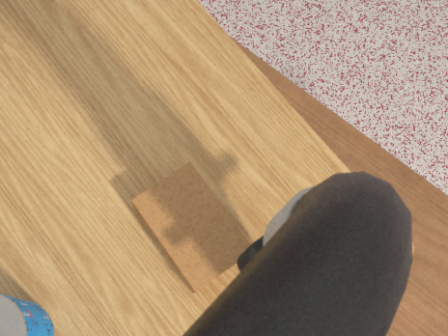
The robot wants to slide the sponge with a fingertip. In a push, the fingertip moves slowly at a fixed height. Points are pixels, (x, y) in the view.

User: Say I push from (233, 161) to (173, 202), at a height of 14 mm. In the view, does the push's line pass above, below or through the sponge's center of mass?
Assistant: Above it

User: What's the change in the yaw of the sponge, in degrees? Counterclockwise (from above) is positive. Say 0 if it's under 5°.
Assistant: 33
